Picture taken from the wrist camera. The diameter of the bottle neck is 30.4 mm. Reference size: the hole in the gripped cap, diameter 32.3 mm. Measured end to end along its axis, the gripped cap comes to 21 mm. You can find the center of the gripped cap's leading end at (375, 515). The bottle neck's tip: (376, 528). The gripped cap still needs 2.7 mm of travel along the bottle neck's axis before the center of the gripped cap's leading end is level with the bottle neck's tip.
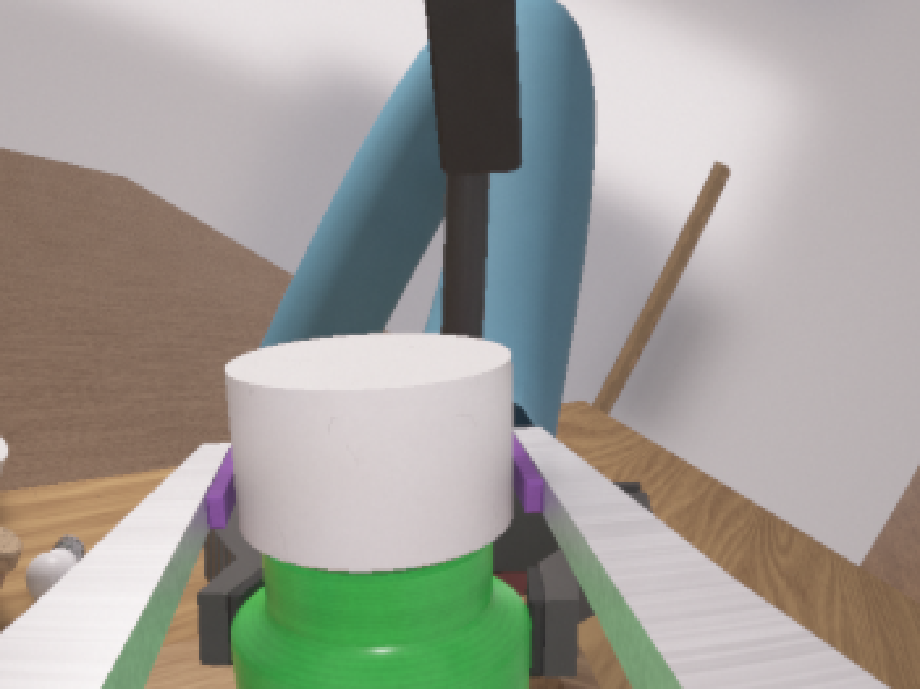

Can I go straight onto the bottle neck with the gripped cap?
No. Move the gripped cap 2 mm away from the camera. Then slide it straight on.

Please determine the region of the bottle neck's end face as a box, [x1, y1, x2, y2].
[265, 491, 486, 575]

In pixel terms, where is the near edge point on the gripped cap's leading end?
(378, 572)

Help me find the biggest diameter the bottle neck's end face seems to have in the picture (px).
222 px

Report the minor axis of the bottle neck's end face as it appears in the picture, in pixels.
84 px

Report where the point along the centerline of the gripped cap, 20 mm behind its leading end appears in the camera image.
(368, 361)

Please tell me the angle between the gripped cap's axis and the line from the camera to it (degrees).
69°

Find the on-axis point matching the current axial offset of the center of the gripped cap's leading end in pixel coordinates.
(375, 509)

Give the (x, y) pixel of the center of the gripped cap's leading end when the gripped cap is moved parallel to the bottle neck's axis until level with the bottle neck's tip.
(376, 535)
